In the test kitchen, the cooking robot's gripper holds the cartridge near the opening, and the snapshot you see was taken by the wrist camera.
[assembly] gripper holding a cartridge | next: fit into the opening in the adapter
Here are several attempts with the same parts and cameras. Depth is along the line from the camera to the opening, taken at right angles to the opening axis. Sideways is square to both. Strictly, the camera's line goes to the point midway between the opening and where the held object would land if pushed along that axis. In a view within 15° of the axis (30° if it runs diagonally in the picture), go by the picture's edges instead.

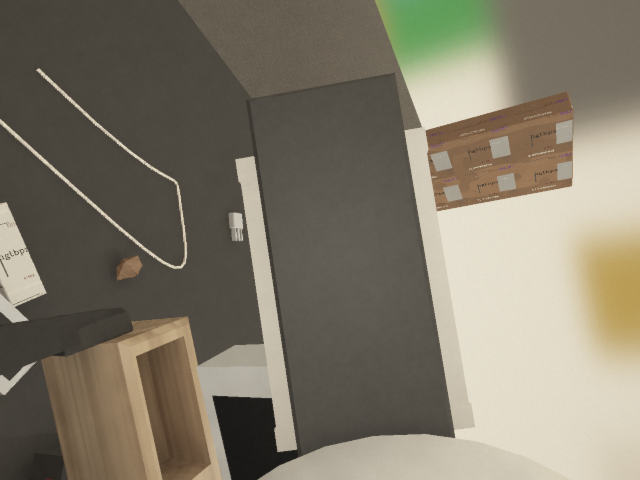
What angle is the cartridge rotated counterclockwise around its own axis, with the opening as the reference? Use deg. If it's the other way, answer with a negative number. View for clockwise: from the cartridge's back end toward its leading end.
1
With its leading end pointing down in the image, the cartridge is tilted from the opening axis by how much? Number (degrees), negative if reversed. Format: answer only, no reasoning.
0

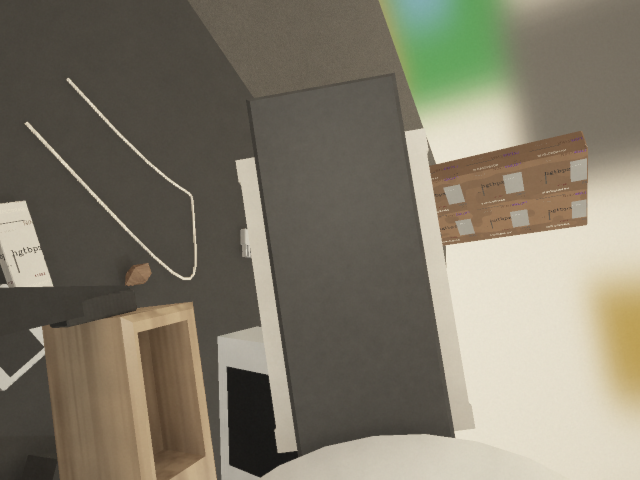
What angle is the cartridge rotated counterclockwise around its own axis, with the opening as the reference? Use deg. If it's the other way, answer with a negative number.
-2
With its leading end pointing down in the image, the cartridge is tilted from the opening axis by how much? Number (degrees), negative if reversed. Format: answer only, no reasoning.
-8

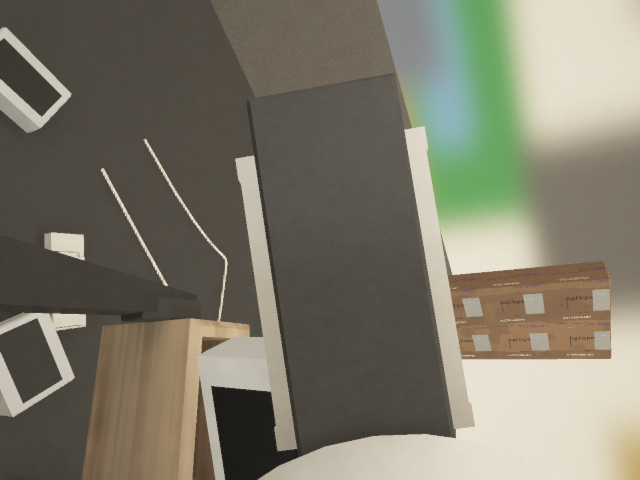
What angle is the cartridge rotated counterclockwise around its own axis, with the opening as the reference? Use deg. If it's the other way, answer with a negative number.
21
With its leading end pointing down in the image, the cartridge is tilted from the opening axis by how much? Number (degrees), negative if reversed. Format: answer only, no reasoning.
-2

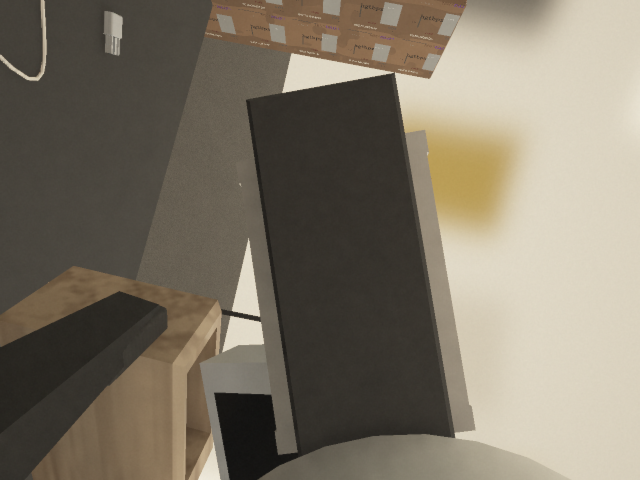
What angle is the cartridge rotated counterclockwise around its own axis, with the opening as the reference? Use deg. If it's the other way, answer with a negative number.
-20
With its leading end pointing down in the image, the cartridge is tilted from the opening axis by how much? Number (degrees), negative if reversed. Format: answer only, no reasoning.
7

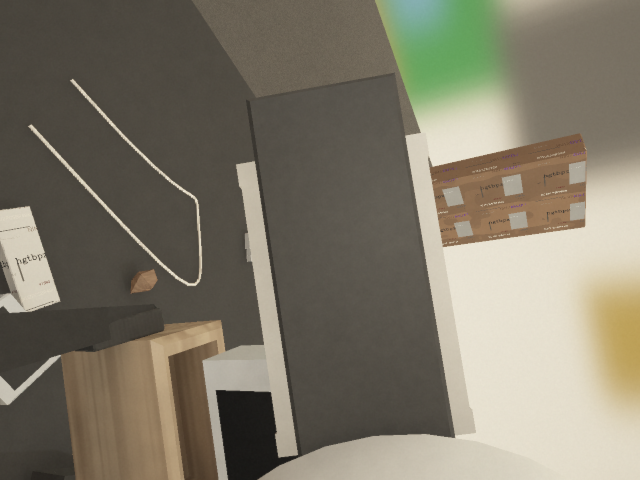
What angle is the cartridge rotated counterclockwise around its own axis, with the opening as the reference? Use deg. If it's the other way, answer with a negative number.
0
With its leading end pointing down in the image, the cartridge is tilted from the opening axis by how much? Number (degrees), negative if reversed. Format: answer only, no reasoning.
0

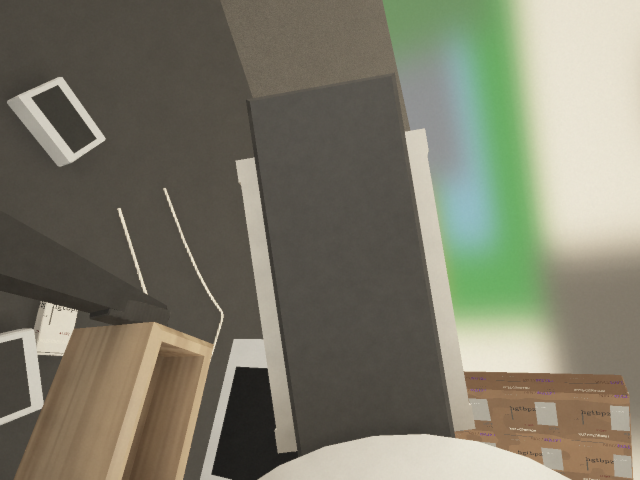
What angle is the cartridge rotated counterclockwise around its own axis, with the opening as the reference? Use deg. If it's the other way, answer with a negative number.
0
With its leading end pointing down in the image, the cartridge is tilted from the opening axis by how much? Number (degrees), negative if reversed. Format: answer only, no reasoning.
-2

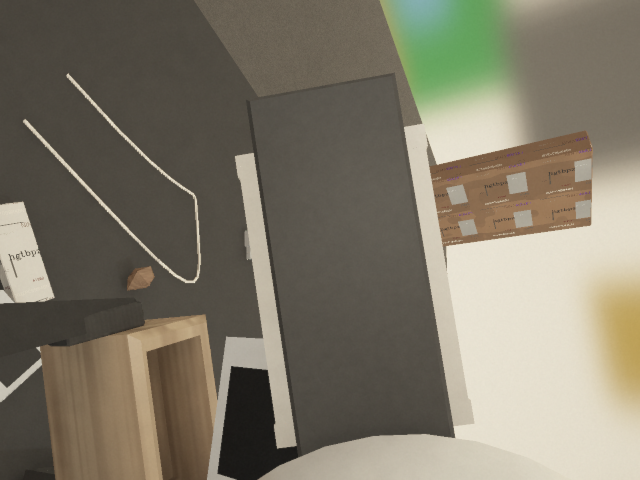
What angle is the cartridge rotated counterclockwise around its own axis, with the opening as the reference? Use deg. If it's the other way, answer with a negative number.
-18
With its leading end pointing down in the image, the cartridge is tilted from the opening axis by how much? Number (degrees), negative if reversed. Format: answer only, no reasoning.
-4

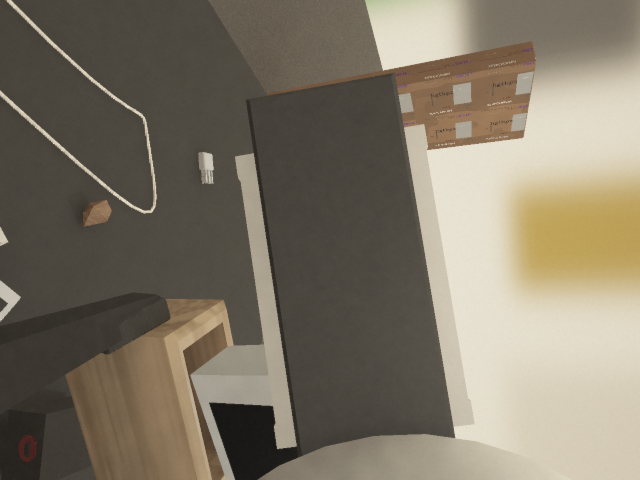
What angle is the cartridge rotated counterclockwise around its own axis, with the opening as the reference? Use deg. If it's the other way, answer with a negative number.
0
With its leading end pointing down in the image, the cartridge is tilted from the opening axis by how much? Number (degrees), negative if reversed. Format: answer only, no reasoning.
3
